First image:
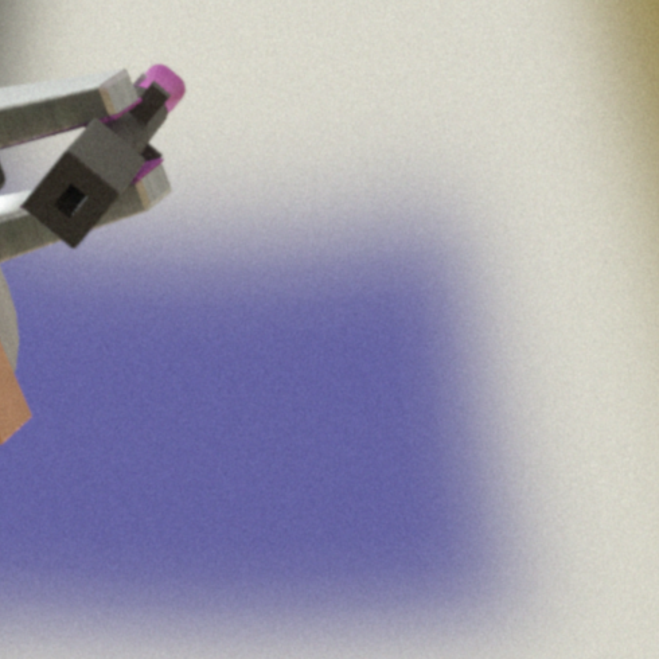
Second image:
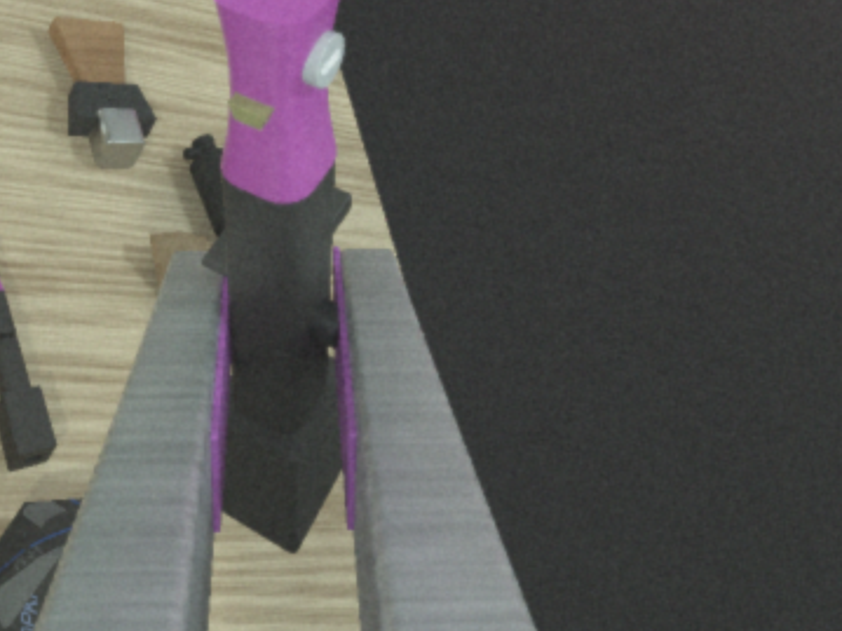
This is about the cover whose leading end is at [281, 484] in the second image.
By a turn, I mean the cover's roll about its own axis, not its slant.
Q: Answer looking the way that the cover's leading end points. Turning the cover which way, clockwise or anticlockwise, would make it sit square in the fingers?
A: anticlockwise
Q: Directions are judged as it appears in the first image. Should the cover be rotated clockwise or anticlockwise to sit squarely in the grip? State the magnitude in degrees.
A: clockwise, 31°
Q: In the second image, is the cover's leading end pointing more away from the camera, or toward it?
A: away
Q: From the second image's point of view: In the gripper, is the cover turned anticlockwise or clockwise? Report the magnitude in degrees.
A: clockwise, 31°
